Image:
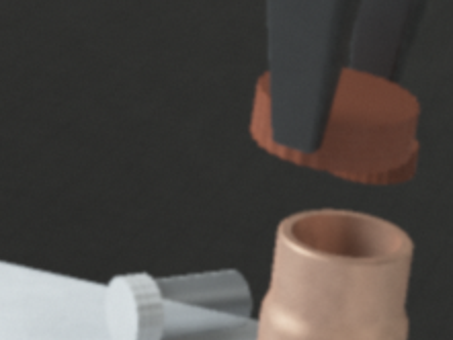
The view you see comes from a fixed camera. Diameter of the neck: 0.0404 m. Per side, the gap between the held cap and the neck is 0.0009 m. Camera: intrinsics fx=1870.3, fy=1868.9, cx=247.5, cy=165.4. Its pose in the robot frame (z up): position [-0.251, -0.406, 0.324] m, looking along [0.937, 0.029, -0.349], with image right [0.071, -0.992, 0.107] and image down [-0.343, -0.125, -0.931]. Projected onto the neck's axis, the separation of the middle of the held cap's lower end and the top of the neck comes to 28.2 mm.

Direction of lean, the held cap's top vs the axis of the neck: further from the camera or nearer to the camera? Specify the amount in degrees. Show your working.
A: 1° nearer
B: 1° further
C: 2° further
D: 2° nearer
If it were straight, the held cap would be seen about 71° from end-on
It's seen about 69° from end-on
Its top leans 71 - 69 = 2° nearer to the camera, so its leading end points further from the camera
Answer: D

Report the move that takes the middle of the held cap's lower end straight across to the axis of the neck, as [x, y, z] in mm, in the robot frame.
[-2.6, -8.1, 0.0]

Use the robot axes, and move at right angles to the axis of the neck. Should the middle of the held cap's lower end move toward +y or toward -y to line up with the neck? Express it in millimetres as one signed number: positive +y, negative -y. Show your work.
Move to the right ≈ 8.1 mm, along [-0.02, -1.00, 0.00]
Move further from the camera ≈ -2.5 mm, along [1.00, -0.02, 0.00]
y: 8.1 × -1.0 + -2.5 × -0.02 = -8.0 mm
Answer: -8.0

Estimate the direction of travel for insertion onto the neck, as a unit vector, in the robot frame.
[0.00, 0.00, -1.00]
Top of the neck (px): [345, 235]
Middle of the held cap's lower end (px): [331, 140]
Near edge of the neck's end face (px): [343, 260]
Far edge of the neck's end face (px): [348, 211]
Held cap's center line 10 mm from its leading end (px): [336, 109]
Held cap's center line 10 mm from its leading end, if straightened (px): [335, 108]
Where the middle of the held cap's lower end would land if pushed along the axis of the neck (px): [319, 228]
